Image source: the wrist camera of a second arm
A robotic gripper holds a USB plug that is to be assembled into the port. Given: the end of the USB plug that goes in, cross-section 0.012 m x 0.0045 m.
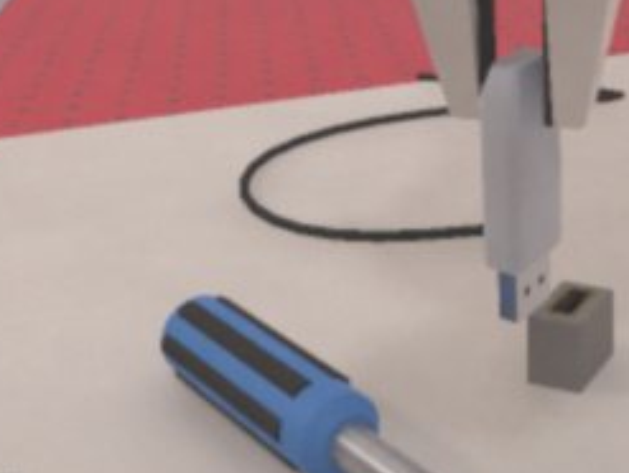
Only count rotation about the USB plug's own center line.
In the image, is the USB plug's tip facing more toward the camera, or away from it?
away
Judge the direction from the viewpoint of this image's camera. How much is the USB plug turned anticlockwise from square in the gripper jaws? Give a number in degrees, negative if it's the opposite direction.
-17
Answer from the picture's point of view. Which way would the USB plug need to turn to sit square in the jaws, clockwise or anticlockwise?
anticlockwise
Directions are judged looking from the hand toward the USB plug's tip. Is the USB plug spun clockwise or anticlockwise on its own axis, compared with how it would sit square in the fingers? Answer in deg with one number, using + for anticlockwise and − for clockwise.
-17
